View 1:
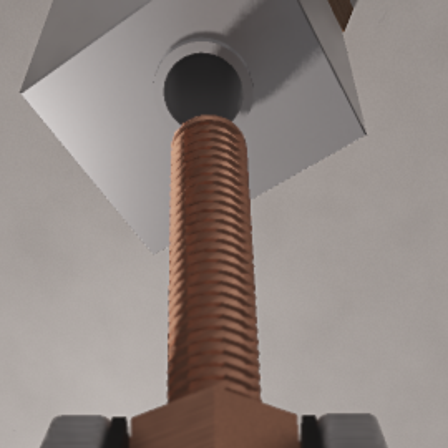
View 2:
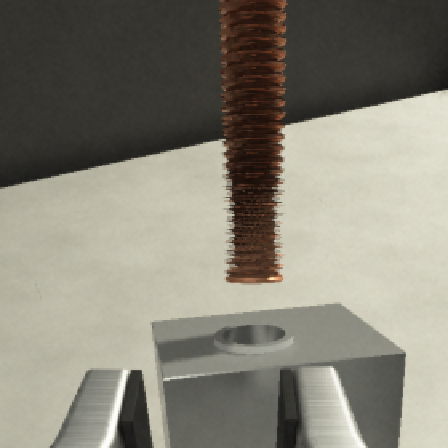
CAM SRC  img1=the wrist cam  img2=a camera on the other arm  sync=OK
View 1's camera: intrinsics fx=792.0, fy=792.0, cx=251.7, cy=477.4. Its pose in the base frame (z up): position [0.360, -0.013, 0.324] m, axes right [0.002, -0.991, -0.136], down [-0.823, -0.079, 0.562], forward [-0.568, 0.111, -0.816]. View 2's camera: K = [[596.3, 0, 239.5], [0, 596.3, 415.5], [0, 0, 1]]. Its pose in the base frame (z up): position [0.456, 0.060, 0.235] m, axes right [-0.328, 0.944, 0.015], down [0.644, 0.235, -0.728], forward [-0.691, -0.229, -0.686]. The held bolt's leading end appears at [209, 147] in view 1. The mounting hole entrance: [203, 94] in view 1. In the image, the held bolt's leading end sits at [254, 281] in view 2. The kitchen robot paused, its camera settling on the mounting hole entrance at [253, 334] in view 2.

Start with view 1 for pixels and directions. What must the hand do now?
Tilt the held bolt's back end 8.1° toward the viewer, pivoting on its tip. Move the held bolt 2 mm to the left and 5 mm toward the viewer. Then slide it straight in.
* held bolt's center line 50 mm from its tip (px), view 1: [213, 329]
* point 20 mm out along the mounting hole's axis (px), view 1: [201, 140]
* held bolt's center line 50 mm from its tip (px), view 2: [253, 65]
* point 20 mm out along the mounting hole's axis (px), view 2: [250, 257]
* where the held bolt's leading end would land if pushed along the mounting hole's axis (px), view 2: [255, 327]
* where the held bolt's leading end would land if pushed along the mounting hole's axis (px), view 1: [210, 118]
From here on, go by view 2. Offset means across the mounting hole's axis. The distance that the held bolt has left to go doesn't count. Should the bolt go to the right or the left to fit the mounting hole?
It should go to the left.
